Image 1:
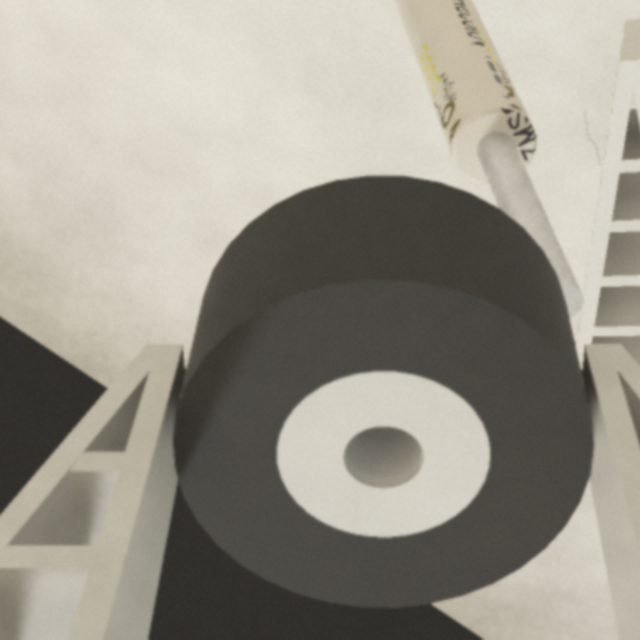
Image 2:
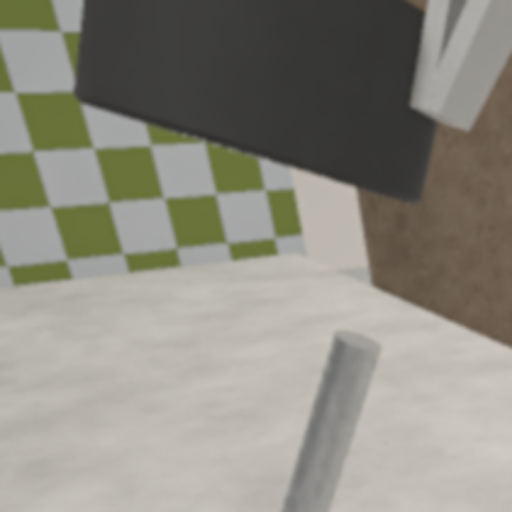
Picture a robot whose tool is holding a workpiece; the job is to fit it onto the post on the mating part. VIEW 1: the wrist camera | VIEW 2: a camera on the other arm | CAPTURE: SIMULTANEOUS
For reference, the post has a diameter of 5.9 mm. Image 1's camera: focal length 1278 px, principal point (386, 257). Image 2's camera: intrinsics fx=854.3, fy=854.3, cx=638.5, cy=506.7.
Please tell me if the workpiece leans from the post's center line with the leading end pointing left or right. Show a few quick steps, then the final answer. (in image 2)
Leading end at (260, 158)
10 mm back along its center line: (274, 79)
If it were straight, that would be at (280, 81)
The difference has a component of 7.4 px left
At about 8.85 px/mm, that's 7.4 / 8.85 = 0.8 mm
Its rear end leans asin(0.8 / 10) = 5° that way, so its leading end points right
So: right
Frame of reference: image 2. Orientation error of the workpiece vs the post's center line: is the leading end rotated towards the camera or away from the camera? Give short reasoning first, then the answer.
If it were straight, the workpiece would be seen about 82° from end-on
It's seen about 90° from end-on
Its rear end leans 90 - 82 = 8° away from the camera, so its leading end points towards the camera
So: towards
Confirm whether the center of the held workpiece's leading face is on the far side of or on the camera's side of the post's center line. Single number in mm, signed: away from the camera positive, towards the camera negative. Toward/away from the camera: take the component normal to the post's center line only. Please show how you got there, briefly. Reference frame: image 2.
Image 2: leading end at (260, 158), post at (358, 340)
Image 1: leading end at (383, 334), post at (561, 303)
Let g be the gap along the axis, d the offset away from image 2's camera, and s the offset to the right in image 2
s ≈ -16.8 mm
In image 2 it looks 18.5 mm out along the axis: 0.96 g + 0.28 d + 0.02 s = 18.5
In image 1 it looks -4.5 mm out along the axis: 0.66 g - 0.75 d - 0.12 s = -4.5
Solving: g = 13.6 mm, d = 20.7 mm
So: 20.7
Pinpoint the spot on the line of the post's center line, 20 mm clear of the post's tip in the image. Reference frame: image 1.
(605, 407)
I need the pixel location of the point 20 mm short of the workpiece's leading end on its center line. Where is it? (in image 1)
(383, 447)
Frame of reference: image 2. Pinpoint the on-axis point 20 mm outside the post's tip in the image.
(407, 184)
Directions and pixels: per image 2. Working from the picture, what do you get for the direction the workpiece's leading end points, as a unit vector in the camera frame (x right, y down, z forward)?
[-0.28, 0.93, 0.25]
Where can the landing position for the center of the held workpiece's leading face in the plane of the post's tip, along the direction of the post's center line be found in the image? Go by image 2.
(236, 255)
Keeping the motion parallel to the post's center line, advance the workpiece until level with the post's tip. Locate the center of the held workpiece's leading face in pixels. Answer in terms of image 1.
(367, 265)
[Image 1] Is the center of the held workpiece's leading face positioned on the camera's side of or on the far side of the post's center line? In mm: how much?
camera's side, 15.7 mm
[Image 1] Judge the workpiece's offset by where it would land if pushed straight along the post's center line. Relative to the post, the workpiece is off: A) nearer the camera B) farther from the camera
A
